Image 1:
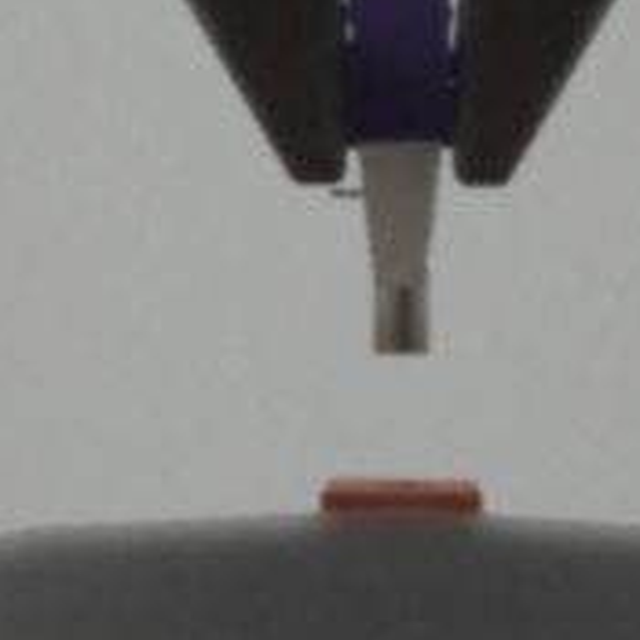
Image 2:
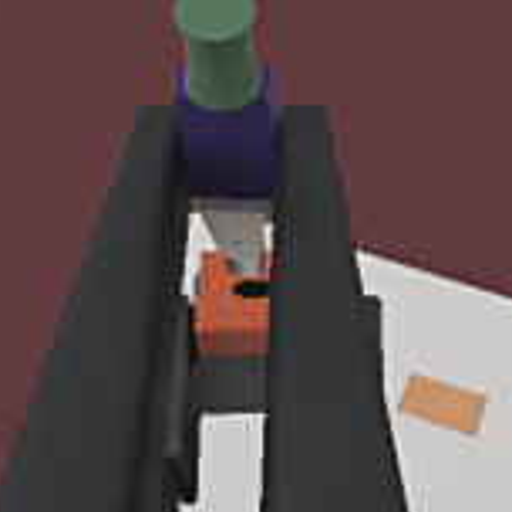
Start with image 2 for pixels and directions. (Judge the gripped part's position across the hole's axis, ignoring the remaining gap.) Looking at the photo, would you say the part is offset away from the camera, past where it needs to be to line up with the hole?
No

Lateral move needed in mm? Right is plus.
1 mm
